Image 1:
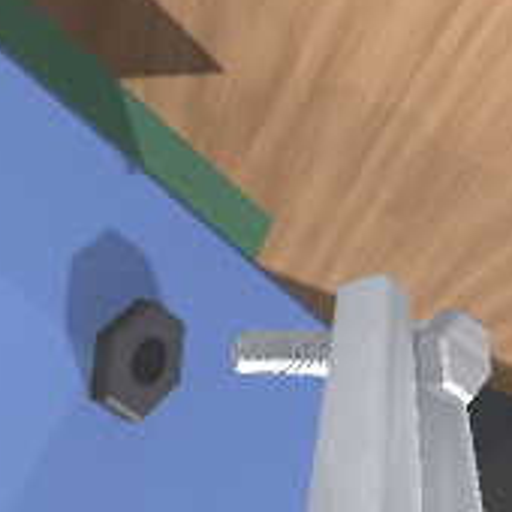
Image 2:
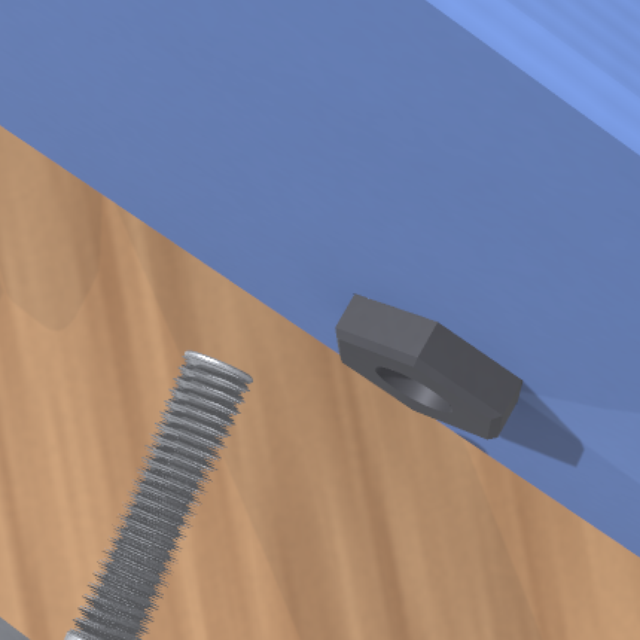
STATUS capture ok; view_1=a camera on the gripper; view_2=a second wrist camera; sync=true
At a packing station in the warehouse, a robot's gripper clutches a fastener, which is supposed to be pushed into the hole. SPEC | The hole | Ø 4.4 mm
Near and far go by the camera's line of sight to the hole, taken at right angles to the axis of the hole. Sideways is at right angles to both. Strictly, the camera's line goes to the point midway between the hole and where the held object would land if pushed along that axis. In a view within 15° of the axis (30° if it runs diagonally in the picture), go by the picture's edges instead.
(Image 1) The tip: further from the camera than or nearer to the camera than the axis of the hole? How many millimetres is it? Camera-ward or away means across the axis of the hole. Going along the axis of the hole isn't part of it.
Further, 9 mm
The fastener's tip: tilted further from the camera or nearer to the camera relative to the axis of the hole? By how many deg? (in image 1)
Further, 8°
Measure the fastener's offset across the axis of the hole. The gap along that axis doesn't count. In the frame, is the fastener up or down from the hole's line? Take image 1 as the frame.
It's up from the line in the frame.
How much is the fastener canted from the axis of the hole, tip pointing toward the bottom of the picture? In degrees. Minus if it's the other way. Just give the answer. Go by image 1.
3
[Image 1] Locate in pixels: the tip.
(246, 351)
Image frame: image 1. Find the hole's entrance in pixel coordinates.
(149, 361)
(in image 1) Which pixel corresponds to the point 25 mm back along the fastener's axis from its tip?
(430, 354)
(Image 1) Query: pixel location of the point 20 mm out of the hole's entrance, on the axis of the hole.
(308, 383)
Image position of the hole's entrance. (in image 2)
(413, 389)
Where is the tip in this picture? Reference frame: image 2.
(219, 364)
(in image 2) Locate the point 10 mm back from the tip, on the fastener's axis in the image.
(145, 542)
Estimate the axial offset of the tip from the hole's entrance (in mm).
4 mm
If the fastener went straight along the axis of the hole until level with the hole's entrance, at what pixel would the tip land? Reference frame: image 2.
(254, 305)
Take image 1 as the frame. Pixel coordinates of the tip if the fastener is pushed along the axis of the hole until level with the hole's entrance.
(220, 348)
